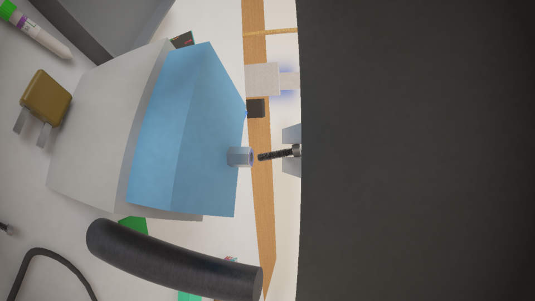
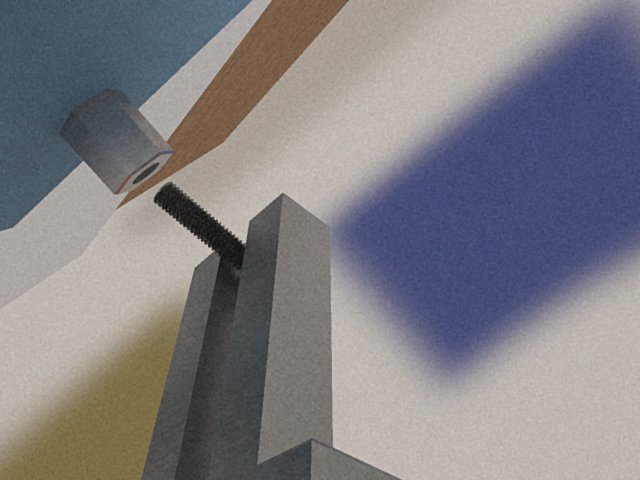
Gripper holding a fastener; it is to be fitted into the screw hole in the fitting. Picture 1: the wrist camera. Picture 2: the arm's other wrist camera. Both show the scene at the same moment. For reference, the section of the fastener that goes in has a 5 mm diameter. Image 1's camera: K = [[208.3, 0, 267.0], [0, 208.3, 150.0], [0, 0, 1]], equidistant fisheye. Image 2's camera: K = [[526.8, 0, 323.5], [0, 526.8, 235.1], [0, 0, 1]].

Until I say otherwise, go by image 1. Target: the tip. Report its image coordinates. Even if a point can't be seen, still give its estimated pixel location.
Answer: [258, 157]

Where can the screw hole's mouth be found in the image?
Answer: [251, 157]

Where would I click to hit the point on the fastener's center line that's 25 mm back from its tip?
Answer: [300, 149]

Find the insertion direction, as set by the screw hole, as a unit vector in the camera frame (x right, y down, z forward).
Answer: [-0.98, 0.00, 0.21]

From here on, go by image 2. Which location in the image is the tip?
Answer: [162, 191]

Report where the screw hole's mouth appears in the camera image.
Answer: [146, 173]

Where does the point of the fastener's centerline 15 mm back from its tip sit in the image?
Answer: [228, 246]

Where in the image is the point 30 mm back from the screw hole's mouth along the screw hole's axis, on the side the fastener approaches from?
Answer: [259, 301]

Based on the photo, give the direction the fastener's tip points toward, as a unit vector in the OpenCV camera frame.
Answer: [-0.77, -0.64, -0.02]

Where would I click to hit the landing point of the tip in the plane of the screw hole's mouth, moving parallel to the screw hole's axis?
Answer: [146, 173]

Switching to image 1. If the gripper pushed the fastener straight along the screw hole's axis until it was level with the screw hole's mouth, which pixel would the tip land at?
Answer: [251, 157]

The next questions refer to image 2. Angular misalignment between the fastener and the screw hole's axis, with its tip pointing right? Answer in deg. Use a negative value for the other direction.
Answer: -9

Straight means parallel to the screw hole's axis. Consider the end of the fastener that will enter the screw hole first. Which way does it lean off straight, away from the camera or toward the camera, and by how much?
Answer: Away from the camera, 7°

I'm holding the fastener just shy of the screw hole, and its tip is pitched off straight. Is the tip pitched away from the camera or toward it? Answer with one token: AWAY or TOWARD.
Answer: AWAY

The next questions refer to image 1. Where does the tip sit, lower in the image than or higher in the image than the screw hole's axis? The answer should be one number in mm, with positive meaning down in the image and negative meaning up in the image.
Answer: 0.4

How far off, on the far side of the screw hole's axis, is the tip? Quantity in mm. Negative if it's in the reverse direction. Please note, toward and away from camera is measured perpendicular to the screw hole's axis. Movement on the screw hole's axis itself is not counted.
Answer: 0.6
